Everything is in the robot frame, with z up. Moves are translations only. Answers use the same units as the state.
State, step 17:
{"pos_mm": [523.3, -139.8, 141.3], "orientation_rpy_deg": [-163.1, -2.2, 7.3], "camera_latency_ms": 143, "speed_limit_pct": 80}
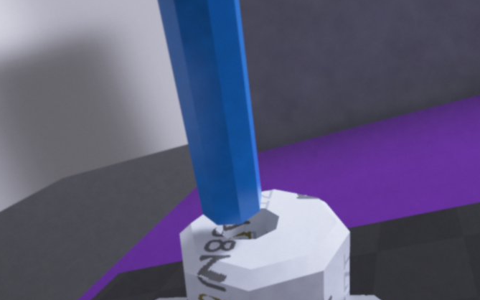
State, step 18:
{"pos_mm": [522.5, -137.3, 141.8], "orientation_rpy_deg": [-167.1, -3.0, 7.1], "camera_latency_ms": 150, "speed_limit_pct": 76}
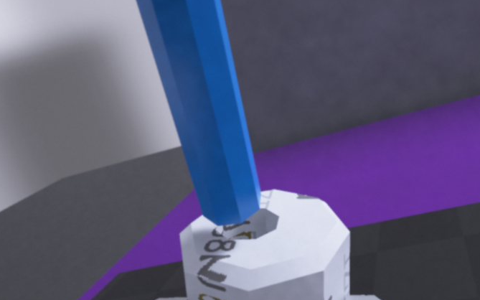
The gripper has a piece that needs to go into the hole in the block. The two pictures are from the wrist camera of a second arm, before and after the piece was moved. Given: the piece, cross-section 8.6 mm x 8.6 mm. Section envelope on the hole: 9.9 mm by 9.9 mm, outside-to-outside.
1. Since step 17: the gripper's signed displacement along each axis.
[-0.8, 2.5, 0.5]
